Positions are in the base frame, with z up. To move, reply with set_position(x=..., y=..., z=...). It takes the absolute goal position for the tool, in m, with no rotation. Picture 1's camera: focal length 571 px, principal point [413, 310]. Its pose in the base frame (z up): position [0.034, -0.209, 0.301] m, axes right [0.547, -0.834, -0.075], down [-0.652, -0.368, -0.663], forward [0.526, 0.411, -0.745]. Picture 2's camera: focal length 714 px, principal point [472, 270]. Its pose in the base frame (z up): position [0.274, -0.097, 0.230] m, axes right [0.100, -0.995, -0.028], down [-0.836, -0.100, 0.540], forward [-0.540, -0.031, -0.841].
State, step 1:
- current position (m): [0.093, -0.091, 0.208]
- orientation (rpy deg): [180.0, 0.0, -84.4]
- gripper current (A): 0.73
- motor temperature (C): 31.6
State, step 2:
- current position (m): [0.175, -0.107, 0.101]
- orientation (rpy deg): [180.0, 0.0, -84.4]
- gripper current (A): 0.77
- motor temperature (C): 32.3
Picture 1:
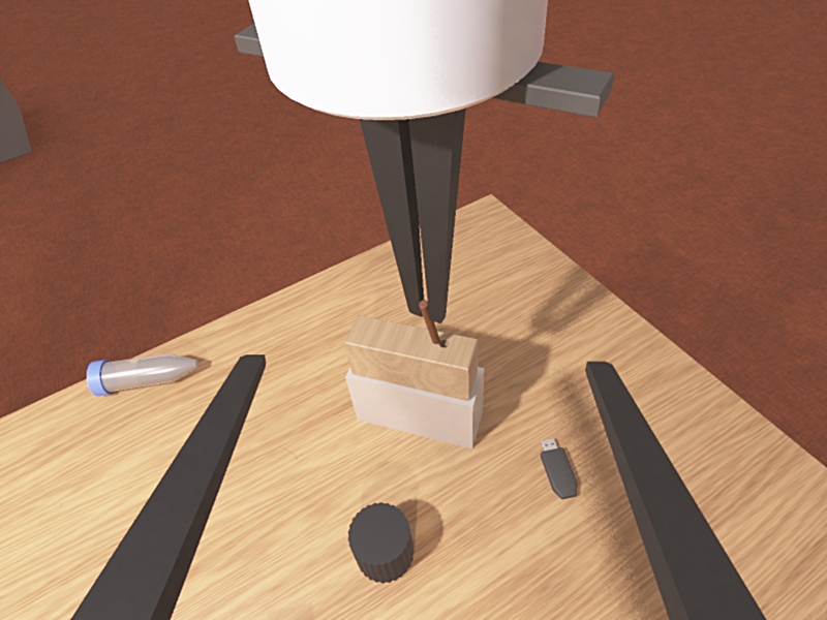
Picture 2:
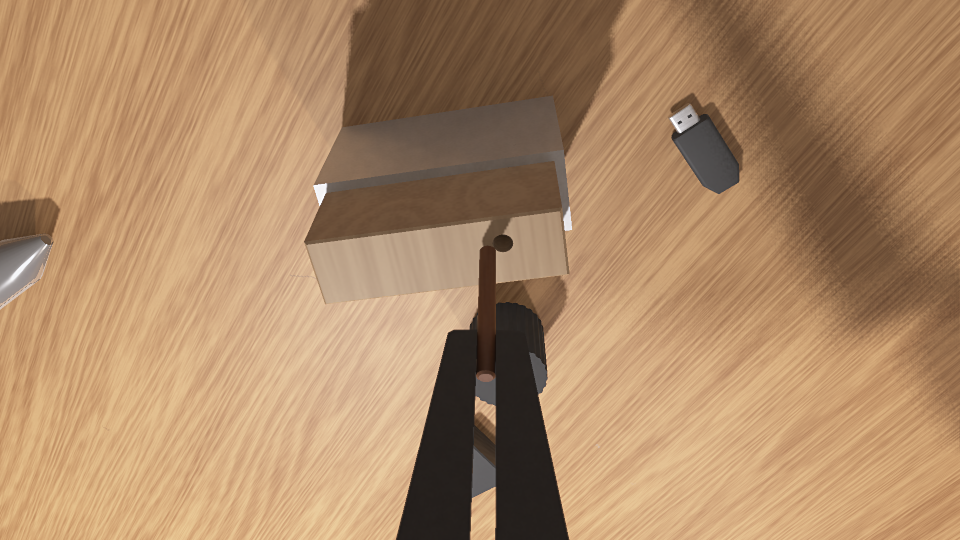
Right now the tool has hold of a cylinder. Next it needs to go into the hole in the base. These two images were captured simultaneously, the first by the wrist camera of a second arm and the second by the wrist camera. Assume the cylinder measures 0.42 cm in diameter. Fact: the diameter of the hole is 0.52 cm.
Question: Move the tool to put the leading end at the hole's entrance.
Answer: set_position(x=0.176, y=-0.111, z=0.099)
